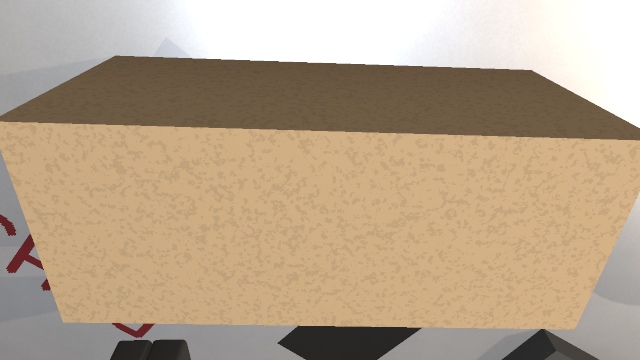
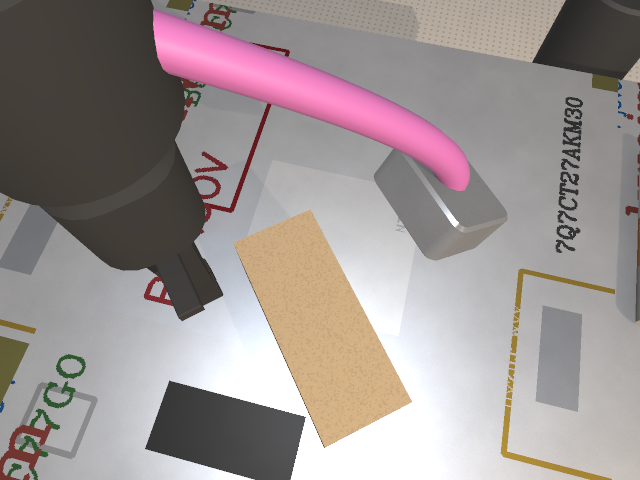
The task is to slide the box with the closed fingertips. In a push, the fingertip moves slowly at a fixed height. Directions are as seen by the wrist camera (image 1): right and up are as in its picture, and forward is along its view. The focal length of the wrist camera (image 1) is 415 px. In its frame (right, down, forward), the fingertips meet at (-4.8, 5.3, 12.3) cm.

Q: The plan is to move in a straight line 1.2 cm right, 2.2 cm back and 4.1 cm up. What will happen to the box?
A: It slides, and turns clockwise by about 20° (seen from above).

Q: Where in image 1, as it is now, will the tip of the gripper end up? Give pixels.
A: (171, 229)

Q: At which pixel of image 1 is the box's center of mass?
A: (325, 180)

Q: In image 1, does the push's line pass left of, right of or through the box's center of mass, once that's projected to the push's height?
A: Left of it
